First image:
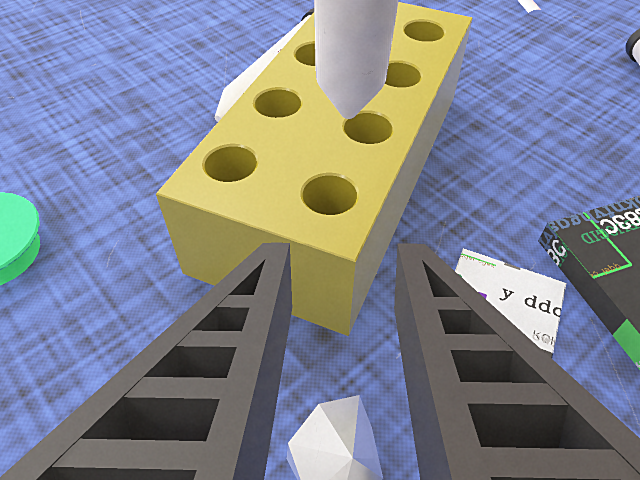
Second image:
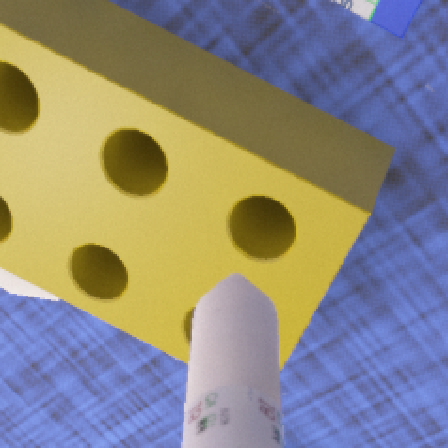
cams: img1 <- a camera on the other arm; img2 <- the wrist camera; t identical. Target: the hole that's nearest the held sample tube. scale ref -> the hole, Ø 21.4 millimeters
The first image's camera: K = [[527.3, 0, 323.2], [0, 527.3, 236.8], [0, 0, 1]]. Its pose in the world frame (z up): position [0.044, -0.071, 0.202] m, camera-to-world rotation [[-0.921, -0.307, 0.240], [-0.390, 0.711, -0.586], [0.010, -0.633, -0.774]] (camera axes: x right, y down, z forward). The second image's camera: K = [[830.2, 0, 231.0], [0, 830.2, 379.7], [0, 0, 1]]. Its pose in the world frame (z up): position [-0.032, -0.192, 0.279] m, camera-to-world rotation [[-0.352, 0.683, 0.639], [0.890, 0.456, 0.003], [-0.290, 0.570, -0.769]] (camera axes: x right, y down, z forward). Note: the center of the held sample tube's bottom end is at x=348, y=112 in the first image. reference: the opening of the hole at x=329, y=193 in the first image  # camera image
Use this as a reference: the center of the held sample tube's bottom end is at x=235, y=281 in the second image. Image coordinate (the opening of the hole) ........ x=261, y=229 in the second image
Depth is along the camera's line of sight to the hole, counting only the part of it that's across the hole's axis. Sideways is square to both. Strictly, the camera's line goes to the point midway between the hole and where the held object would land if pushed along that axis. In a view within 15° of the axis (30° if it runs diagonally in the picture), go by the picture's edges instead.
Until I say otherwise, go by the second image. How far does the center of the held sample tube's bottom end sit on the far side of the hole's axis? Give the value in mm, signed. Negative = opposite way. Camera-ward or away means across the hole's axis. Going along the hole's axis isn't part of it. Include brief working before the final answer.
The second image: leading end at x=235, y=281, hole at x=261, y=229
The first image: leading end at x=348, y=112, hole at x=329, y=193
Let g be the gap along the axis, d the offset away from the second image's camera, and s the offset to the right in the second image
s ≈ 1.5 mm
In the second image it looks 15.0 mm out along the axis: 0.5 g + 0.87 d - 0.01 s = 15.0
In the first image it looks 26.1 mm out along the axis: 0.7 g + 0.32 d - 0.64 s = 26.1
Solving: g = 41.7 mm, d = -6.7 mm
Final answer: -6.7
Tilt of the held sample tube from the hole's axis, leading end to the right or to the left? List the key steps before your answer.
Leading end at x=235, y=281
50 mm back along its center line: x=234, y=399
If it were straight, that would be at x=170, y=392
The difference has a component of 58.0 px to the right
At about 4.63 px/mm, that's 58.0 / 4.63 = 12.5 mm
Its back end leans asin(12.5 / 50) = 14° that way, so its leading end points to the left
Final answer: Left
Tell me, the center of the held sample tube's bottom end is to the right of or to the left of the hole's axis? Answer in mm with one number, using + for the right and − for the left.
+1.5
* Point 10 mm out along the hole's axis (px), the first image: x=330, y=174
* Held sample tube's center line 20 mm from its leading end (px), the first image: x=351, y=69
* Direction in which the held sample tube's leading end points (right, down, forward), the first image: [0.00, 0.39, 0.92]
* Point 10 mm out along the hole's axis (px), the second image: x=252, y=243
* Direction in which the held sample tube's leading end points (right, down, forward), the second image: [0.01, -0.60, 0.80]
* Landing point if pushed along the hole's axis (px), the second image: x=275, y=215
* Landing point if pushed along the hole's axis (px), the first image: x=343, y=201
